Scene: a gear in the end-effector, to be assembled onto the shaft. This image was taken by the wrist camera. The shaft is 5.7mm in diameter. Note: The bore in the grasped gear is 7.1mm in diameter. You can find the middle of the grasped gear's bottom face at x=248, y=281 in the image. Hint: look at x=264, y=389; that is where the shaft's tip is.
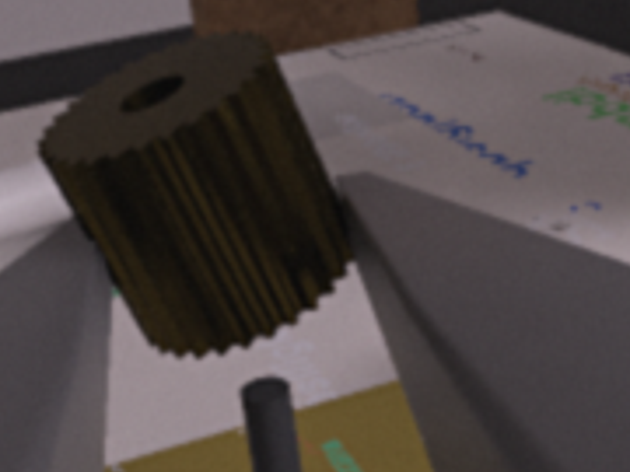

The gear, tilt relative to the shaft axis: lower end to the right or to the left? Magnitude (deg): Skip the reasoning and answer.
right, 16°
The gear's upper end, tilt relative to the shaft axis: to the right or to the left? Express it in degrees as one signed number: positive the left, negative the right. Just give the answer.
+16
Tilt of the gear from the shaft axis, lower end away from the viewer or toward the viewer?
away
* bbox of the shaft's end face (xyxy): [239, 376, 290, 402]
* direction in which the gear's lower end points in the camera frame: [0.38, 0.80, 0.46]
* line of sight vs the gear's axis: 61°
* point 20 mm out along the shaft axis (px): x=239, y=223
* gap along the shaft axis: 13 mm
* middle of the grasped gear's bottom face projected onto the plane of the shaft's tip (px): x=264, y=386
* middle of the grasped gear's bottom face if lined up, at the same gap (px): x=248, y=284
